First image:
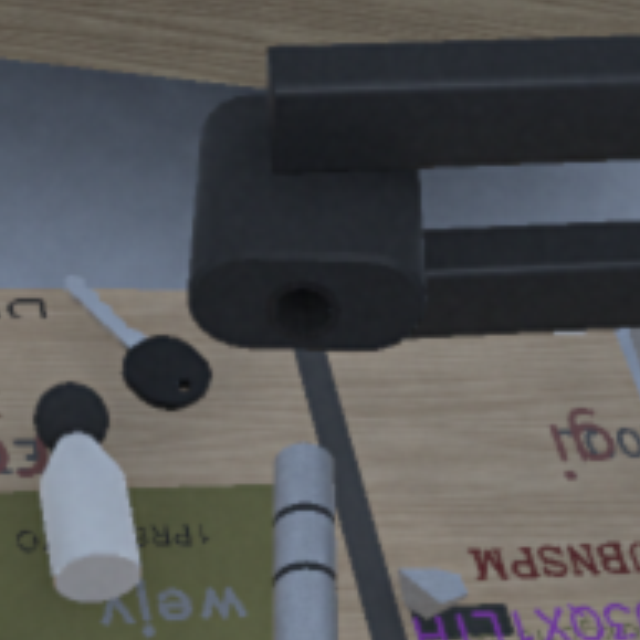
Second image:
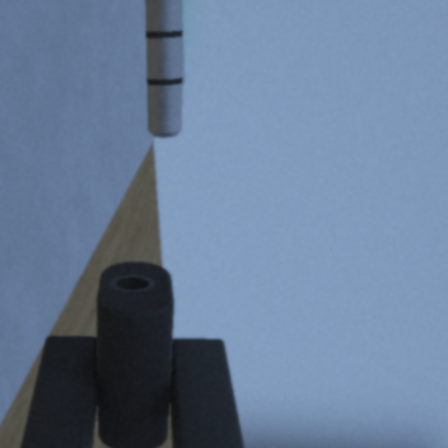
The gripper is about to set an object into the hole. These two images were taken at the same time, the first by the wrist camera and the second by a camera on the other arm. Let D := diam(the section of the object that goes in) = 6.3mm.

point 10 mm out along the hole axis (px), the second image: [133, 236]
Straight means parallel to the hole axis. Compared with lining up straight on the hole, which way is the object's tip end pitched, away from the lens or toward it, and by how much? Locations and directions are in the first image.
Toward the lens, 3°
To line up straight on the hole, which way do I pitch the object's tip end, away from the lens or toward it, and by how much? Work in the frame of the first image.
Away from the lens, 3°
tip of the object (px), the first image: [303, 456]
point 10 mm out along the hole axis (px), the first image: [301, 368]
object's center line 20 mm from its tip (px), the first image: [306, 608]
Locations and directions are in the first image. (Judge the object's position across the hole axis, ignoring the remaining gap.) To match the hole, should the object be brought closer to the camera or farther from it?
Farther
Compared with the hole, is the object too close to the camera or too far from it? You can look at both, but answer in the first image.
Too close
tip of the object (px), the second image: [165, 135]
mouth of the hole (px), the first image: [302, 310]
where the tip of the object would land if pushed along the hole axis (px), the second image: [159, 284]
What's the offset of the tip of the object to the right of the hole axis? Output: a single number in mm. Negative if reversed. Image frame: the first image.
0.3
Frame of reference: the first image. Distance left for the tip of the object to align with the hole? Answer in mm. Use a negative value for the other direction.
0.3
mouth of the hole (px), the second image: [132, 283]
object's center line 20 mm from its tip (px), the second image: [164, 14]
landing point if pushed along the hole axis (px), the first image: [305, 274]
